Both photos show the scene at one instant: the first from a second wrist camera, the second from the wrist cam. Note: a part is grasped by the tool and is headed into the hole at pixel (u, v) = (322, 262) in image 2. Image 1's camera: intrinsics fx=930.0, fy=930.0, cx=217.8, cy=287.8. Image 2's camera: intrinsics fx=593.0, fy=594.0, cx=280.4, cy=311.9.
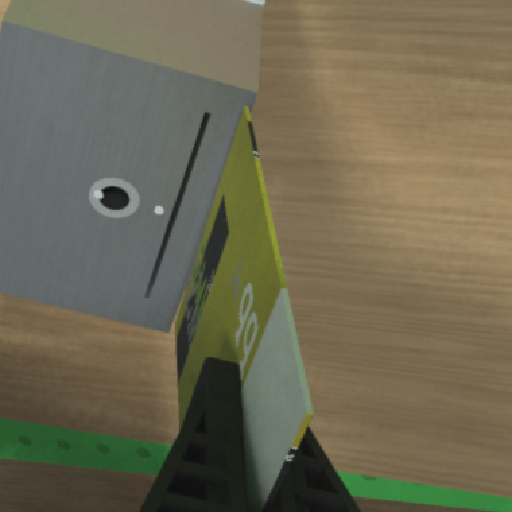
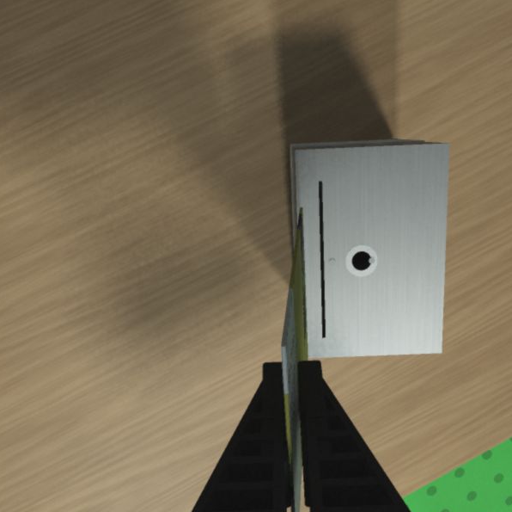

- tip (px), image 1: x=208, y=222
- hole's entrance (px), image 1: x=174, y=213
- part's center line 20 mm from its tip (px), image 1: x=214, y=277
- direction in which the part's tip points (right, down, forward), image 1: [-0.06, -0.58, 0.81]
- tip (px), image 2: x=304, y=286
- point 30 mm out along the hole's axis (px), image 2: x=328, y=283
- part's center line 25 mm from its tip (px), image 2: x=301, y=321
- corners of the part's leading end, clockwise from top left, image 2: x=300, y=211, x=302, y=211, x=308, y=352, x=305, y=352
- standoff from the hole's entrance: 7.4 mm
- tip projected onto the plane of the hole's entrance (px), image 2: x=303, y=280
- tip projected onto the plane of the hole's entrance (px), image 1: x=211, y=200
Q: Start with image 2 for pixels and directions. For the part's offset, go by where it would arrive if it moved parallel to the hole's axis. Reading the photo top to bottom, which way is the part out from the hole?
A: Toward the bottom
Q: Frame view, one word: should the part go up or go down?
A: up
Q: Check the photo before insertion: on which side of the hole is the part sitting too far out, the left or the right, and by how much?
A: The left, 6.3 mm
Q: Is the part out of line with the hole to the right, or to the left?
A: left
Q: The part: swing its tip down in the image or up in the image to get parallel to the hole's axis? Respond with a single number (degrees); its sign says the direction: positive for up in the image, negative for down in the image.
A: -10
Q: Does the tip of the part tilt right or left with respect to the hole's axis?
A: right
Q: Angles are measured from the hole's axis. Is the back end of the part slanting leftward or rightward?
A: It slants leftward.
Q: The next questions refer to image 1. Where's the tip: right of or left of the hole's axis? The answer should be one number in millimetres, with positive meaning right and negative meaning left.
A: 7.5
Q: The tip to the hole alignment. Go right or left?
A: left
